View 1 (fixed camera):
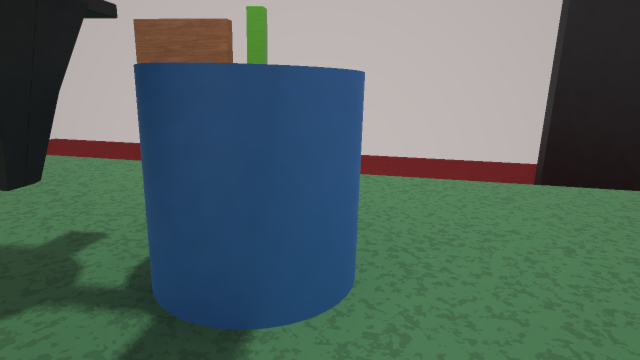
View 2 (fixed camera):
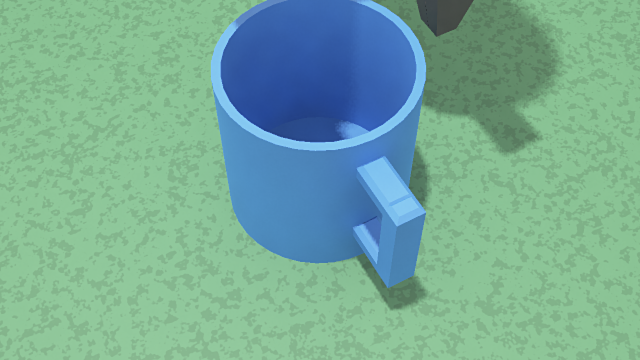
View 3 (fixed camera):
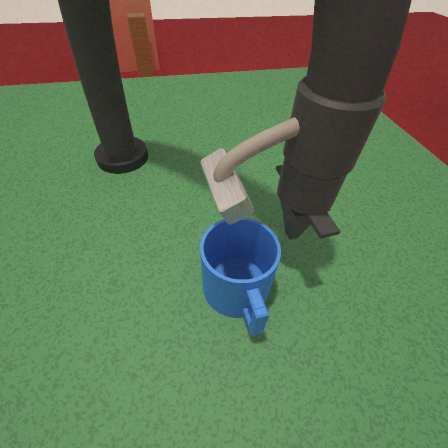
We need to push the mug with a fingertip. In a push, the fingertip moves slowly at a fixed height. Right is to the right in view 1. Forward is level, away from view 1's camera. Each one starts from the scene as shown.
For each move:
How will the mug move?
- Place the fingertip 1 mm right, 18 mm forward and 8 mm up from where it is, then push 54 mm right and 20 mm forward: It slides, and turns clockwise by about 5° (seen from above).
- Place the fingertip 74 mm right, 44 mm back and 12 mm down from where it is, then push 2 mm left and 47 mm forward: It slides, and turns clockwise by about 10° (seen from above).
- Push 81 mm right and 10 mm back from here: It slides, and turns counterclockwise by about 45° (seen from above).
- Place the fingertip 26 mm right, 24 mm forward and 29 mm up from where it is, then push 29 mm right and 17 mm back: It slides, and turns counterclockwise by about 15° (seen from above).
